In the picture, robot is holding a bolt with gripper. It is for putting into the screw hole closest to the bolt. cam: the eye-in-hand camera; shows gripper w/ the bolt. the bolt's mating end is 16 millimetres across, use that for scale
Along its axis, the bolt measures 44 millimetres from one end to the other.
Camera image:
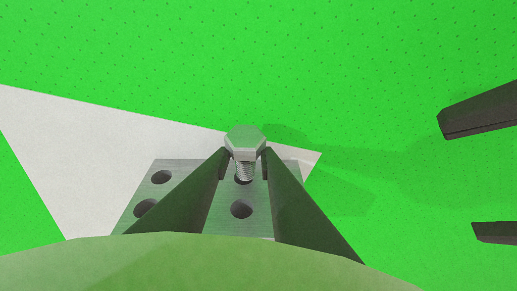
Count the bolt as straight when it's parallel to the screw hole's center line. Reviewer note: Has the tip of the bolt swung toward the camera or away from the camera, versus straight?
The tip has swung 9.7° away from the camera.

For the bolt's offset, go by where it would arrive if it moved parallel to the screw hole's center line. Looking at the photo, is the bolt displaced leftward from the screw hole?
No
